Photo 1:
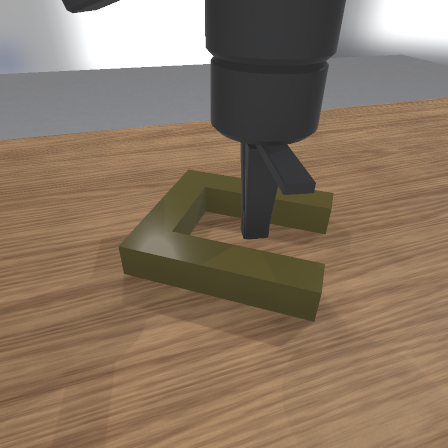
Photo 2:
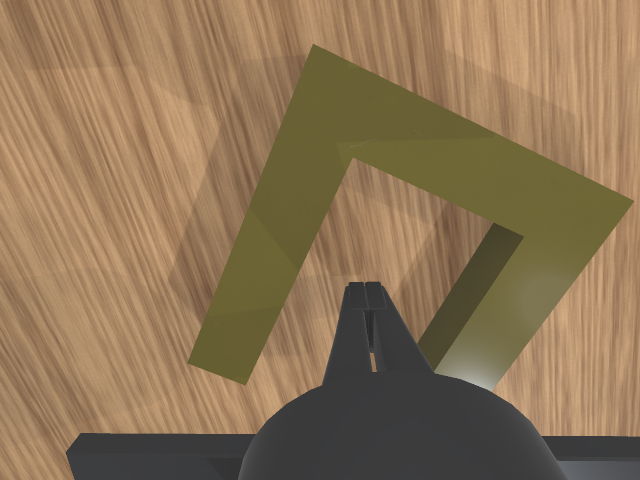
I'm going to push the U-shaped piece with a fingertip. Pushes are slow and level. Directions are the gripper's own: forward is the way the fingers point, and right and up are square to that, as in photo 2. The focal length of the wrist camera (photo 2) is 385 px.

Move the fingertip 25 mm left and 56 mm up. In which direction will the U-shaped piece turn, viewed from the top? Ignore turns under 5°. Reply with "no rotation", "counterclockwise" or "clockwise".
clockwise

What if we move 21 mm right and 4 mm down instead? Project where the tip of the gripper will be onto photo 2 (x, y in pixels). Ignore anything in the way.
(419, 311)

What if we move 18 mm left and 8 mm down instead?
(320, 321)

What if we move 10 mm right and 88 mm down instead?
(384, 470)
